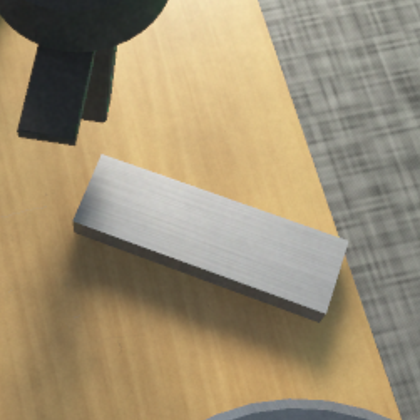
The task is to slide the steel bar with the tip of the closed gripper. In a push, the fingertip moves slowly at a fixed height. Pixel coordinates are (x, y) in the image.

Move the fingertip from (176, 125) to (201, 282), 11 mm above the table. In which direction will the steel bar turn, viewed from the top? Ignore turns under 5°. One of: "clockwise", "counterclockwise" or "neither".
counterclockwise
